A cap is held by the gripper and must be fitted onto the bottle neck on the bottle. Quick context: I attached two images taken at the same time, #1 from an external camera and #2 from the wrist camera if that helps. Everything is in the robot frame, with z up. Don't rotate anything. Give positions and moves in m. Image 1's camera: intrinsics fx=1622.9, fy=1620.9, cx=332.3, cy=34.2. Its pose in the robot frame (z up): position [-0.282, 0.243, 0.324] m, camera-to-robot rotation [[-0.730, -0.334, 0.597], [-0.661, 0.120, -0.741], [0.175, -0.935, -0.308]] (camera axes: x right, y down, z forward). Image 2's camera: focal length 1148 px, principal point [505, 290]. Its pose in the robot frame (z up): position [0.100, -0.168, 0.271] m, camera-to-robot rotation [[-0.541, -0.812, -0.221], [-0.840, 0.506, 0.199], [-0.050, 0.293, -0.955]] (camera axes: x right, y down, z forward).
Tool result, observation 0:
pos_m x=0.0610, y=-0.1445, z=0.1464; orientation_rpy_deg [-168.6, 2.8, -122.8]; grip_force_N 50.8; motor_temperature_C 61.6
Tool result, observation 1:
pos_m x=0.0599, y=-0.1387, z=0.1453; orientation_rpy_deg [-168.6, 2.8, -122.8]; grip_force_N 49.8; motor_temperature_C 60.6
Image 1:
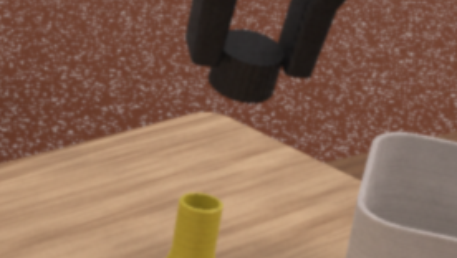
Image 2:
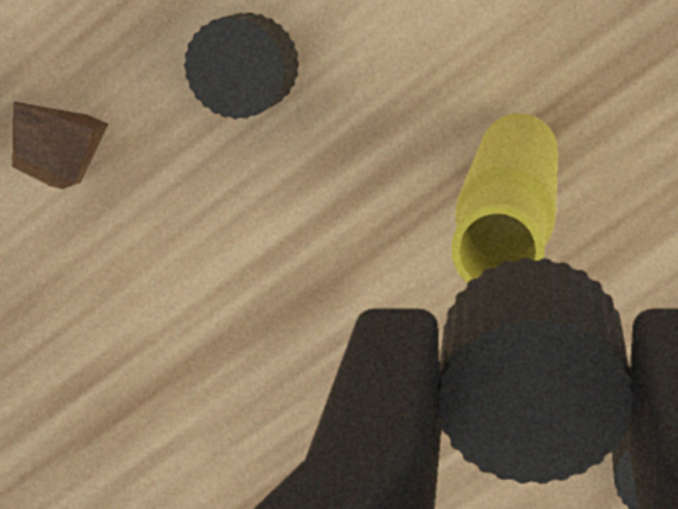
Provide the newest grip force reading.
49.8 N
